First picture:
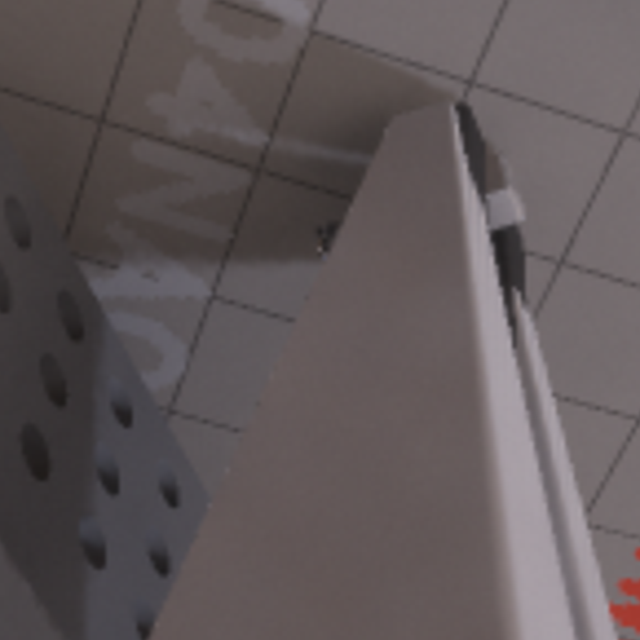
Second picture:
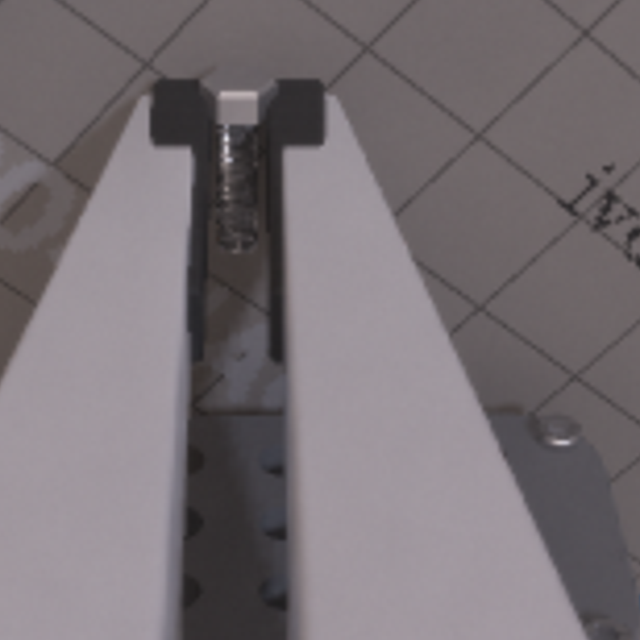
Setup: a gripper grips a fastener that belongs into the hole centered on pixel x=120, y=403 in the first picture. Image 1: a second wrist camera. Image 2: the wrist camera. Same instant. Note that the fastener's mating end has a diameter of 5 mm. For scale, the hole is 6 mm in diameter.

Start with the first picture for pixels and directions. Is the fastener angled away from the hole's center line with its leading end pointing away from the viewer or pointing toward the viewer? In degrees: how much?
2° toward
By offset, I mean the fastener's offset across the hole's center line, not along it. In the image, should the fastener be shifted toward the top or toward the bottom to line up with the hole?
Toward the bottom
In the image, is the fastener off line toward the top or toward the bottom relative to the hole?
Toward the top
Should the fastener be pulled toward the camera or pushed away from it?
pulled
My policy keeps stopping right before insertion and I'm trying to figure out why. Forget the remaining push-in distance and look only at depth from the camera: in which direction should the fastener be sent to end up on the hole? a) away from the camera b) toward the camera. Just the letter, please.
b
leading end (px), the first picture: [322, 248]
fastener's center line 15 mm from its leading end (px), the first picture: [450, 206]
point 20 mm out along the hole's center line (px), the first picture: [285, 354]
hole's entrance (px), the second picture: [282, 460]
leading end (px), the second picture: [237, 244]
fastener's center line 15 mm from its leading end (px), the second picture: [238, 135]
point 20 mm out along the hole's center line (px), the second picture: [284, 334]
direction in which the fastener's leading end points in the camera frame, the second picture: [-0.01, 0.90, 0.43]
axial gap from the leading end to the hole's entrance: 26.3 mm
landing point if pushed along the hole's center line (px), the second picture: [237, 410]
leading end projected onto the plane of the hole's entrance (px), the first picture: [110, 314]
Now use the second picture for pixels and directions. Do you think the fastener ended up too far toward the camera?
No
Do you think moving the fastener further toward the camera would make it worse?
No
